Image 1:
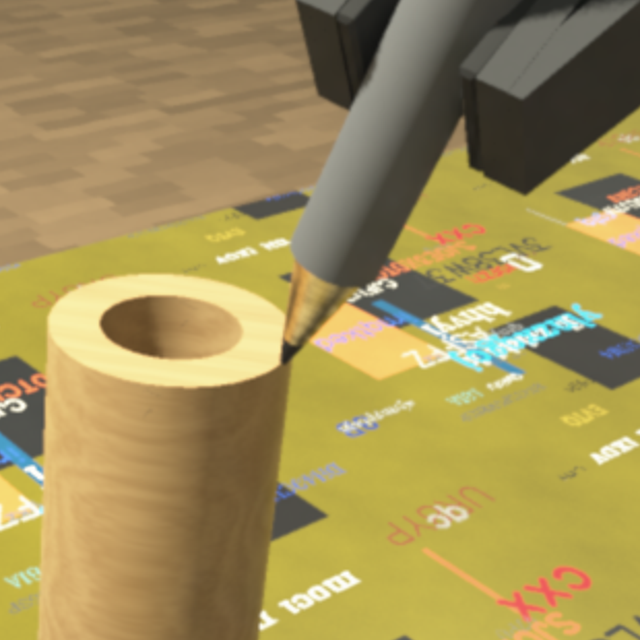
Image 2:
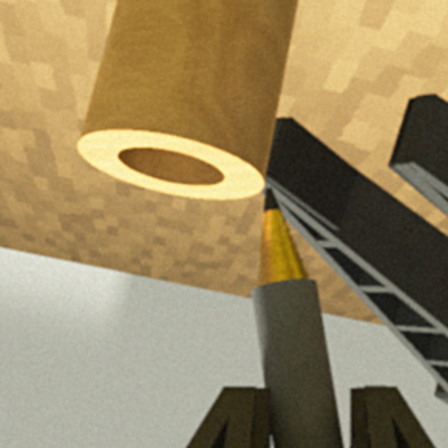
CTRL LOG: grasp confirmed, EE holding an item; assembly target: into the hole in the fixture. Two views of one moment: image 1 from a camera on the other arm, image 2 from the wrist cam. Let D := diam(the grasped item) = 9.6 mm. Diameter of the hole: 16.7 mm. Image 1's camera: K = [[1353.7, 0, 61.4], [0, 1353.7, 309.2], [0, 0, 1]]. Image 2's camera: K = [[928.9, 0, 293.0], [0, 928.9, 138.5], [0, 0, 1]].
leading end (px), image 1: (283, 361)
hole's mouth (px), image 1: (171, 326)
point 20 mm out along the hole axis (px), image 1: (183, 162)
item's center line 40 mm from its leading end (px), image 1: (438, 45)
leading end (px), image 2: (268, 188)
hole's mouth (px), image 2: (171, 167)
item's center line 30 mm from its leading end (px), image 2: (300, 394)
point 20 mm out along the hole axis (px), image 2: (141, 296)
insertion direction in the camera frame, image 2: [0.17, -0.92, 0.35]
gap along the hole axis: 1 mm
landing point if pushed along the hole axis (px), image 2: (269, 181)
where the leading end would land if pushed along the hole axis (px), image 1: (282, 370)
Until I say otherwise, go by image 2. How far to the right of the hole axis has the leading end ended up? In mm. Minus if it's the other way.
15
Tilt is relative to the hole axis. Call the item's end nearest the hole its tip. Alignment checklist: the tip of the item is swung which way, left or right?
left
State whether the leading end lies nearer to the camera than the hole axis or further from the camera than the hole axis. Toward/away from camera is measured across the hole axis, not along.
nearer
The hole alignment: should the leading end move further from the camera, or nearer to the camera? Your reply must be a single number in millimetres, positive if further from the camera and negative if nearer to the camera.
3
